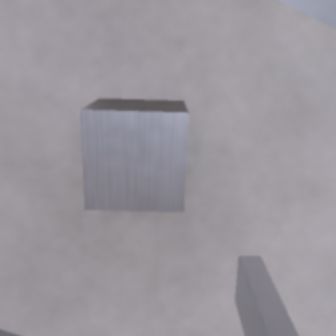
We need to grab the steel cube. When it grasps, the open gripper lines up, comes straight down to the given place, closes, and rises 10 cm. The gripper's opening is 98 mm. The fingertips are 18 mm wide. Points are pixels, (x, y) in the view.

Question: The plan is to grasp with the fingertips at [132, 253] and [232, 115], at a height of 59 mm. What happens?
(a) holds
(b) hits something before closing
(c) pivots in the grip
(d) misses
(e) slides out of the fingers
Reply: d
